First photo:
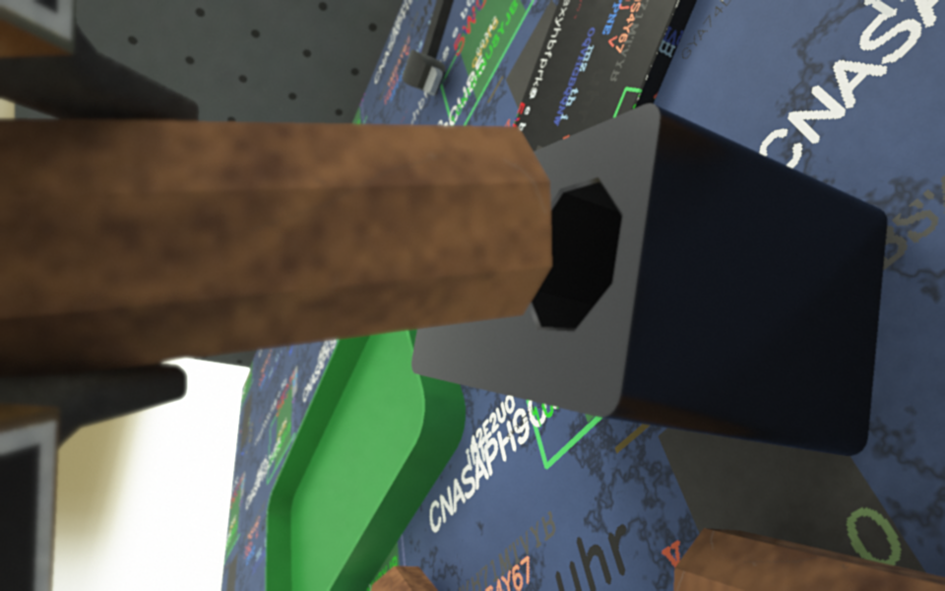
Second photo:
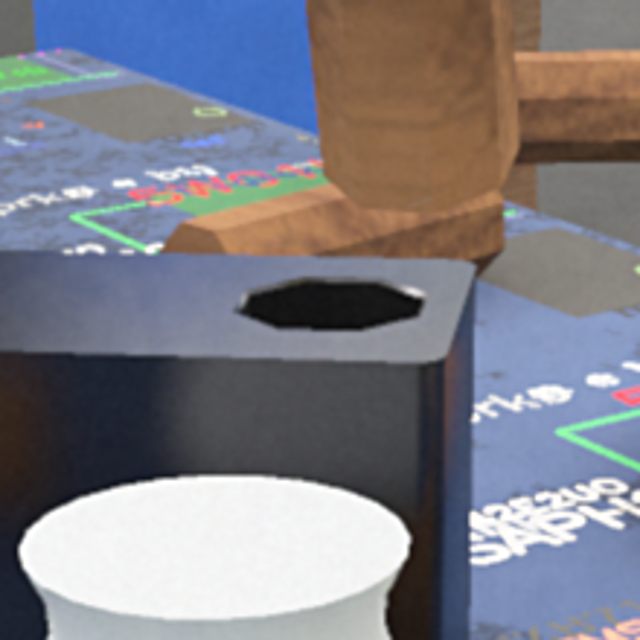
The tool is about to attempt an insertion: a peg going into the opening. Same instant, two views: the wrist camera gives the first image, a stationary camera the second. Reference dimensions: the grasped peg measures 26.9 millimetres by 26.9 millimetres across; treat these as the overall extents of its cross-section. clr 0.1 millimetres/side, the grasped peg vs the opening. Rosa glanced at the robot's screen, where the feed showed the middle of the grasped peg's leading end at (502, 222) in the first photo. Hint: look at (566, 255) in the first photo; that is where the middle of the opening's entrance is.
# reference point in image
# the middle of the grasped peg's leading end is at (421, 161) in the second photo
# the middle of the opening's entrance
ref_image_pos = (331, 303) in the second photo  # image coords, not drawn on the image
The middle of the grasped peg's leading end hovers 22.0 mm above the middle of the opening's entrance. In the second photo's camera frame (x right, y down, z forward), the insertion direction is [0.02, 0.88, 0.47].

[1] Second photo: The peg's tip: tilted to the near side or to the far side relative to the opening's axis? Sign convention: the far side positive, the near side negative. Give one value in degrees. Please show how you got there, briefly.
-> If it were straight, the peg would be seen about 76° from end-on
It's seen about 59° from end-on
Its rear end leans 76 - 59 = 17° to the near side, so its tip points to the far side
Final answer: 17
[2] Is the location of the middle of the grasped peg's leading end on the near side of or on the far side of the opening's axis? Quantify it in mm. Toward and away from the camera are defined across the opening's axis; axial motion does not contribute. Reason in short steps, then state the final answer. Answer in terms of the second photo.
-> The second photo: tip at (421, 161), opening at (331, 303)
The first photo: tip at (502, 222), opening at (566, 255)
Let g be the gap along the axis, d the offset away from the second photo's camera, and s the offset to the right in the second photo
s ≈ 13.4 mm
In the second photo it looks 20.2 mm out along the axis: 0.96 g + 0.28 d = 20.2
In the first photo it looks -2.1 mm across the axis (down is positive): -0.93 d - 0.36 s = -2.1
Solving: g = 21.9 mm, d = -2.9 mm
Final answer: near side, 2.9 mm
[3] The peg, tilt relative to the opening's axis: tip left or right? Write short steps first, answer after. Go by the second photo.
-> Tip at (421, 161)
20 mm back along its center line: (411, 36)
If it were straight, that would be at (421, 21)
The difference has a component of 10.7 px left
At about 7.04 px/mm, that's 10.7 / 7.04 = 1.5 mm
Its rear end leans asin(1.5 / 20) = 4° that way, so its tip points right
Final answer: right
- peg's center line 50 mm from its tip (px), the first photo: (127, 243)
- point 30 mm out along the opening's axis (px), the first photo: (421, 212)
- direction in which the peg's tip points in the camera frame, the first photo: [0.90, -0.09, 0.42]
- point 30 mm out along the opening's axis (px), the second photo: (329, 102)
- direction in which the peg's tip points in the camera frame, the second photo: [0.11, 0.70, 0.71]
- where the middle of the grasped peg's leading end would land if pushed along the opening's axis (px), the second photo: (420, 307)
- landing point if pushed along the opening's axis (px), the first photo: (614, 256)
